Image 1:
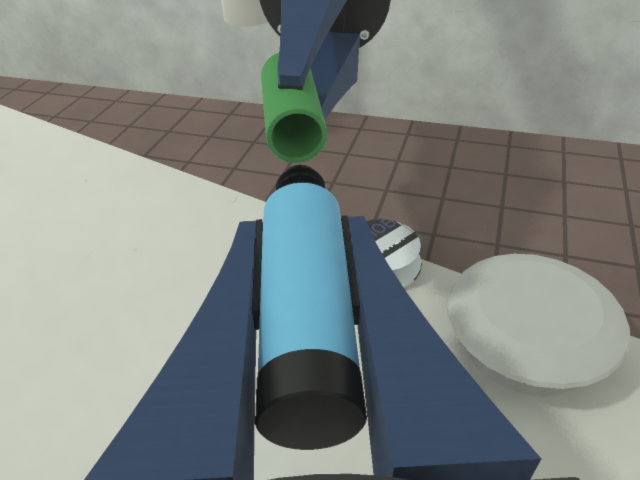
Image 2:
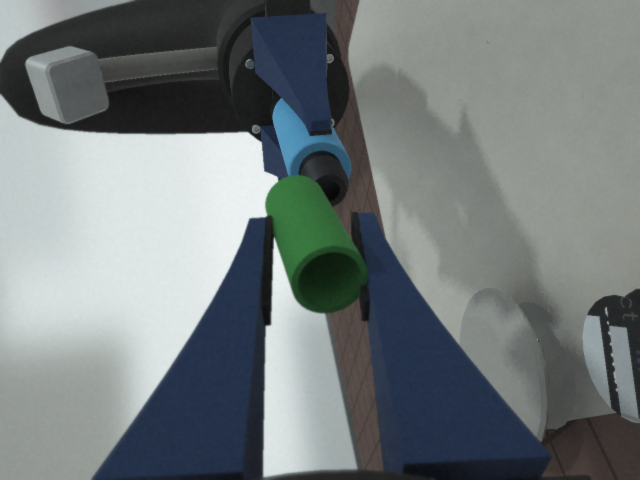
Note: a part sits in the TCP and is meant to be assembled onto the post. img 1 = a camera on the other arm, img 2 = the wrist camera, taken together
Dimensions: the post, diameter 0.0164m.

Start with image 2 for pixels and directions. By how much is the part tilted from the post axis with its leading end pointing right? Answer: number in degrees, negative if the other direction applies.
-4

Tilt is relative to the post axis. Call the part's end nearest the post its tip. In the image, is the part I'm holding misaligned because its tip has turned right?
No

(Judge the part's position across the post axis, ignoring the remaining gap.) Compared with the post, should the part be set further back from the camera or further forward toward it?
Further back

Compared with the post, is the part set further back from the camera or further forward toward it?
Further forward

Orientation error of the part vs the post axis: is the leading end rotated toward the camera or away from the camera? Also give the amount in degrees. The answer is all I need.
Away, 3 deg

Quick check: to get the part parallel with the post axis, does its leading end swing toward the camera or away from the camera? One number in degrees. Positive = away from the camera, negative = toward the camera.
-3

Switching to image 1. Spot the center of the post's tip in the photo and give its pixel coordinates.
(300, 180)

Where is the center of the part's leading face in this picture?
(297, 136)

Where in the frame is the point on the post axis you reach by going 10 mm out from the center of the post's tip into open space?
(299, 163)

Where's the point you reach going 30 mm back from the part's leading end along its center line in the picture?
(290, 97)

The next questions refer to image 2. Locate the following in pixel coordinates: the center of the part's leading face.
(294, 203)

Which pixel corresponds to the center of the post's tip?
(328, 191)

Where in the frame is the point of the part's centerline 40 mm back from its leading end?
(321, 261)

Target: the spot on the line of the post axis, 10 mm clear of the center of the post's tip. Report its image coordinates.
(334, 204)

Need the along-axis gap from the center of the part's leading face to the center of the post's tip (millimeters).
6.9 mm

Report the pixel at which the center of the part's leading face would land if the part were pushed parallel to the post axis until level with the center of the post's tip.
(292, 194)

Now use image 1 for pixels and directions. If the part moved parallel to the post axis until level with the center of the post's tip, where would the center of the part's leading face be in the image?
(297, 148)
